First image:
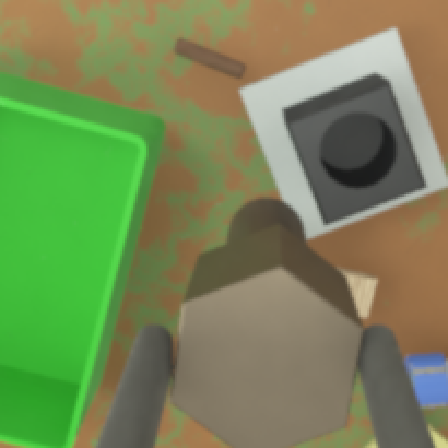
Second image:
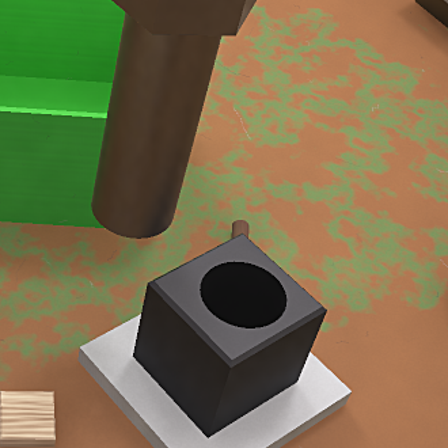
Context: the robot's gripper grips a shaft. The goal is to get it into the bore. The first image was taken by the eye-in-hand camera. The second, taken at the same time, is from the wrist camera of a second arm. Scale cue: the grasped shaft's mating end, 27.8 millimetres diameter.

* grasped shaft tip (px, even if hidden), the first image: x=266, y=234
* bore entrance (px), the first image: x=358, y=150
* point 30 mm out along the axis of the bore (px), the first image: x=367, y=165
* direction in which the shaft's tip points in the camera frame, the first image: [0.00, -0.21, 0.98]
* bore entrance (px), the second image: x=243, y=294
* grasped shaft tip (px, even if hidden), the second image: x=131, y=212
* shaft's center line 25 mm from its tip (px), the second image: x=143, y=156
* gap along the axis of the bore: 9.6 mm
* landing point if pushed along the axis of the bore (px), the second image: x=128, y=232
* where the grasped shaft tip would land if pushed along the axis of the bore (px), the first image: x=266, y=227
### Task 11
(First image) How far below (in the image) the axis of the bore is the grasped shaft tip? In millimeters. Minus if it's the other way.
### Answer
29.1
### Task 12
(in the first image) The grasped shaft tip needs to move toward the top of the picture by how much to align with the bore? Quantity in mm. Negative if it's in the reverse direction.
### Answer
29.1
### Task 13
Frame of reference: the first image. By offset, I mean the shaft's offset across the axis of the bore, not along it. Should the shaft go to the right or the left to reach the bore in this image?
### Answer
The right
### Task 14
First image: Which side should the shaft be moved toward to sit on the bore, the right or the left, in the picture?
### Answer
right
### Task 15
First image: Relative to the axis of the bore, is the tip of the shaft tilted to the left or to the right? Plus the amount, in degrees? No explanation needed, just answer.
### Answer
0°
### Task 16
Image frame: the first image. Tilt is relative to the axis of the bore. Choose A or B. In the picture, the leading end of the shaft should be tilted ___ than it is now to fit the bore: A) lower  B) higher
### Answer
B
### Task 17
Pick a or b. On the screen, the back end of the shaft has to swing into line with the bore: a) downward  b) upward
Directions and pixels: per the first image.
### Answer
a
